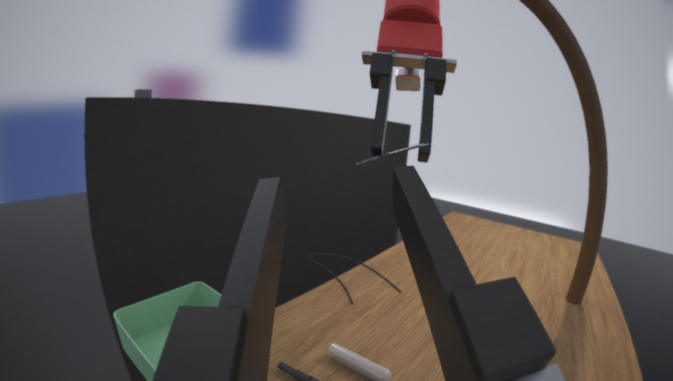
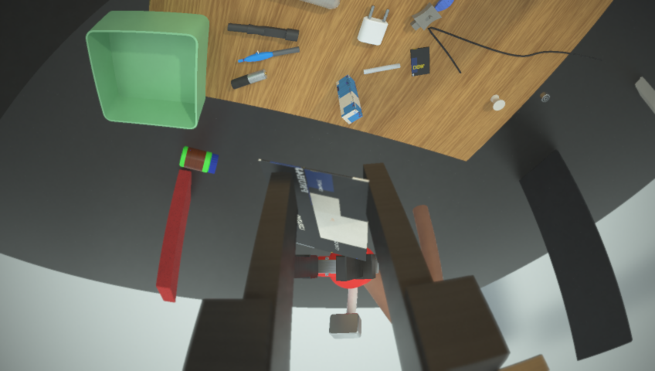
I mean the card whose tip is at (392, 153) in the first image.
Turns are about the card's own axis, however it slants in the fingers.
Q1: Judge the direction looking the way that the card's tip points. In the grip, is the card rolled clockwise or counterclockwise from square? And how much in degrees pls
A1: clockwise, 22 degrees

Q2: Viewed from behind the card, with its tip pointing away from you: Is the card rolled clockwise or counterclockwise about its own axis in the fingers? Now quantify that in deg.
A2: clockwise, 22 degrees

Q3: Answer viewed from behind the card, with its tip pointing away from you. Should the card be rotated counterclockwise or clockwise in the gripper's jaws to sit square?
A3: counterclockwise

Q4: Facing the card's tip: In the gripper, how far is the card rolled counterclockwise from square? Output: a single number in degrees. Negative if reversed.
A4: 22
